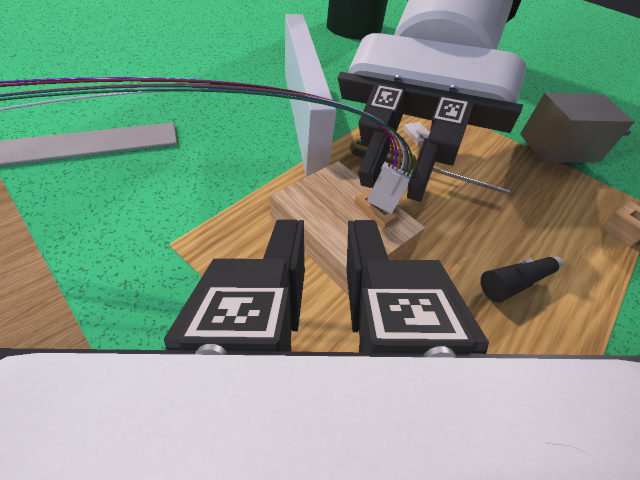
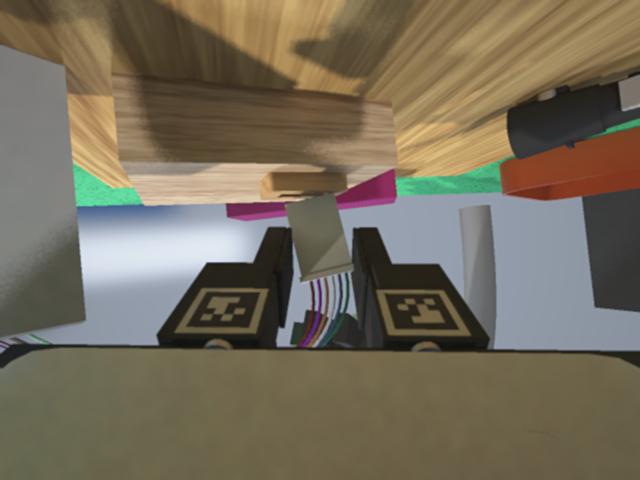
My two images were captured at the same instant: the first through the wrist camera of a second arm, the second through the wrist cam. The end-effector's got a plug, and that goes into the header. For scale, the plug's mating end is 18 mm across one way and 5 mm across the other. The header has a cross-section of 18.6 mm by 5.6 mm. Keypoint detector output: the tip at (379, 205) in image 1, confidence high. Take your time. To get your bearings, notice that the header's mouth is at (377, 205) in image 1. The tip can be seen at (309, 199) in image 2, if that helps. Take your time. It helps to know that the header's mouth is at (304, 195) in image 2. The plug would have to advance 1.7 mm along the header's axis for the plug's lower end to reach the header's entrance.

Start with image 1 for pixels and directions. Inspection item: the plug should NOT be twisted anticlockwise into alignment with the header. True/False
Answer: True
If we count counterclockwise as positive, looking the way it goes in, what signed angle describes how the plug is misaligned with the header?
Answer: 25°
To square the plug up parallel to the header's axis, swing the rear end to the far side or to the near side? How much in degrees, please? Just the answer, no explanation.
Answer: 6 deg to the near side
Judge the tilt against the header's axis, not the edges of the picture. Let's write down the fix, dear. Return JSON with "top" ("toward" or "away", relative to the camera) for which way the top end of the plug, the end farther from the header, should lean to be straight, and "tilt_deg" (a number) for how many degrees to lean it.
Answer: {"top": "toward", "tilt_deg": 6}
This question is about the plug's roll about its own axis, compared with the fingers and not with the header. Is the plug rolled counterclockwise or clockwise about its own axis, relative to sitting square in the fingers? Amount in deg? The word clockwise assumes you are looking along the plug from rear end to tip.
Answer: 2 deg counterclockwise
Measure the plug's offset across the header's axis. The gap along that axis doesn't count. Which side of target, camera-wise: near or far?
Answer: Near.
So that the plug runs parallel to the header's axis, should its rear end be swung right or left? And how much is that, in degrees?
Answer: 9 deg left
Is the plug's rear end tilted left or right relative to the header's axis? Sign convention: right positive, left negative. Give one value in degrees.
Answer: +9
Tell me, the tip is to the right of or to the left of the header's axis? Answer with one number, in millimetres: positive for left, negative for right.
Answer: -1.5
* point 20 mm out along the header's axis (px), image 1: (384, 182)
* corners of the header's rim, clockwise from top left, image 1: (364, 199), (370, 195), (390, 211), (385, 215)
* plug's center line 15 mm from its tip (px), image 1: (389, 188)
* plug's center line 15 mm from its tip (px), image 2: (319, 239)
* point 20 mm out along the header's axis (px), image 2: (309, 250)
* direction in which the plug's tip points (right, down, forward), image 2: [-0.24, -0.96, 0.15]
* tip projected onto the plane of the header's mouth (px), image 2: (309, 195)
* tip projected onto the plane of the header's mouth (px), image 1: (379, 207)
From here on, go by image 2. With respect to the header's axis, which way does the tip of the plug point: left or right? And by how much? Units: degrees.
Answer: 8 deg left
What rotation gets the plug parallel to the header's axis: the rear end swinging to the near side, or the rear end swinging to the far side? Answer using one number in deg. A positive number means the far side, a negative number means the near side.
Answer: +8
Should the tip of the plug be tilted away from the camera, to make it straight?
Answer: No
